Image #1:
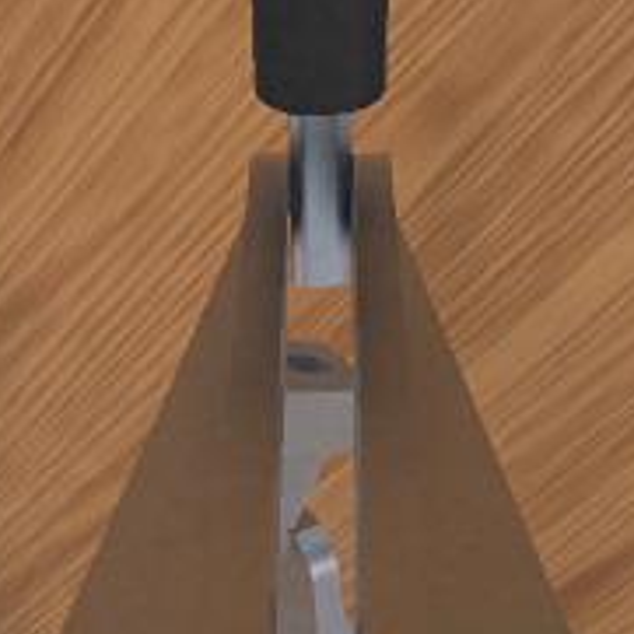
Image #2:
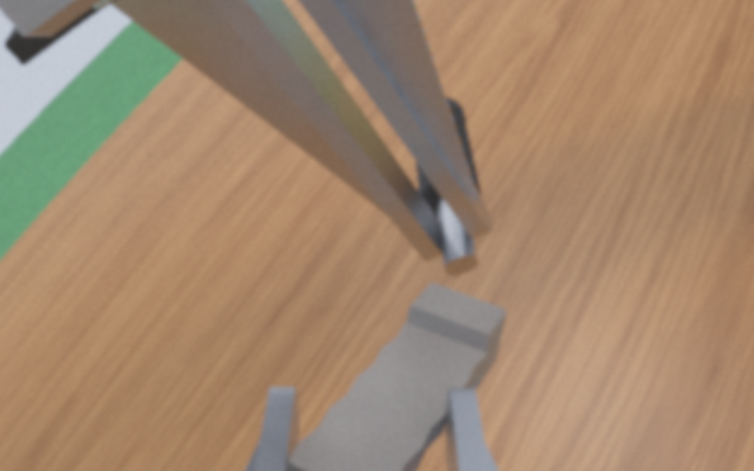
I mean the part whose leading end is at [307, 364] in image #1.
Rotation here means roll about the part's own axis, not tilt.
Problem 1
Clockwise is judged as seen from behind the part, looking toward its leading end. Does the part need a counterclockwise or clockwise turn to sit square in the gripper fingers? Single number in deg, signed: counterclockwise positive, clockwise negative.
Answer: 6
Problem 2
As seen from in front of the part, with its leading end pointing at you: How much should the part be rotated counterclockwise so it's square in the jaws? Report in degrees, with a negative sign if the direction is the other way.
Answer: -6
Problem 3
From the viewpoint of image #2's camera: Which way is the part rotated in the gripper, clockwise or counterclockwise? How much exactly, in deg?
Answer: 6° clockwise
